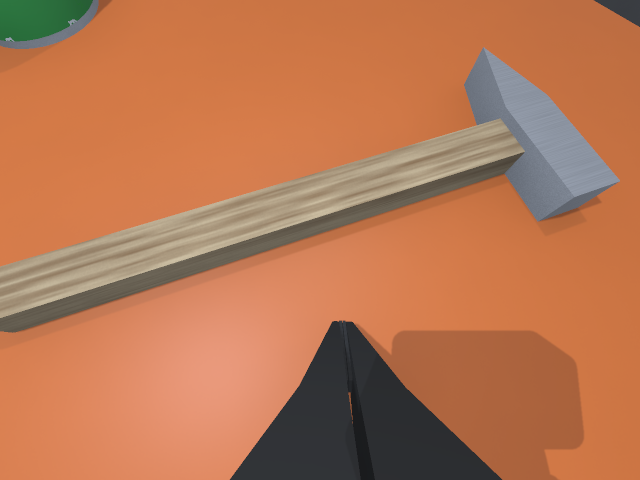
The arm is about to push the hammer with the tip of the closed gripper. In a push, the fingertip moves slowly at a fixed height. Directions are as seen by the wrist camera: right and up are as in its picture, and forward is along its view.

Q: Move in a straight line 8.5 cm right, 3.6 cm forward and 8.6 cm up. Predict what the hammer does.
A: It slides, and turns clockwise by about 15° (seen from above).

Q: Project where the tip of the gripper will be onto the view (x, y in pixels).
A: (500, 142)
